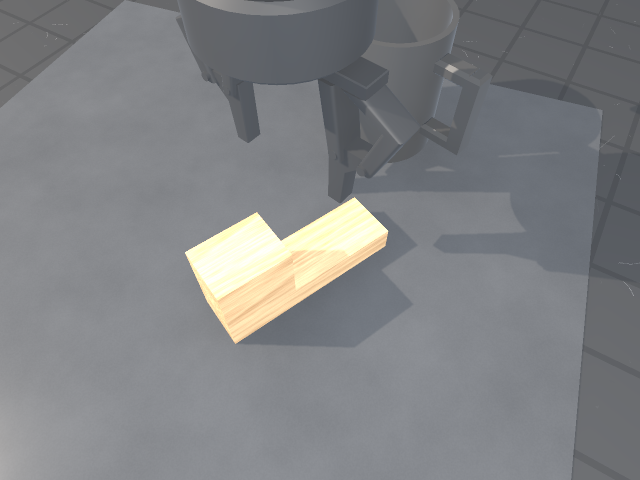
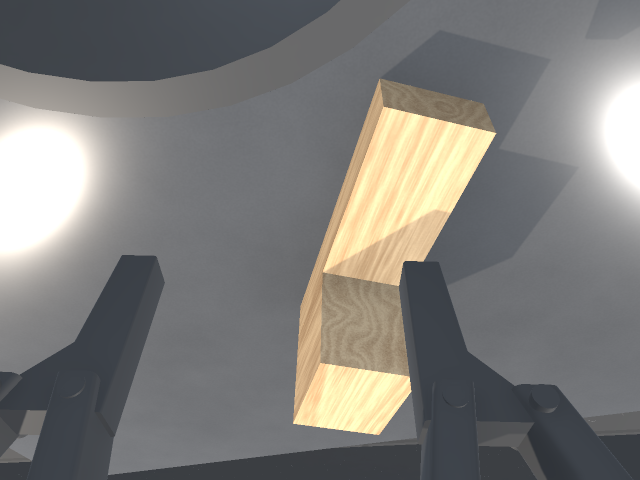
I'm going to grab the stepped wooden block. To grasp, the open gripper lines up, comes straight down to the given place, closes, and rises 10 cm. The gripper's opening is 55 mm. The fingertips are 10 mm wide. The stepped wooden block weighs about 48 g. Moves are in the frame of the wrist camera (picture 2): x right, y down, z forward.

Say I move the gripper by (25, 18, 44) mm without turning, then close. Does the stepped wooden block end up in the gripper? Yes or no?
Yes
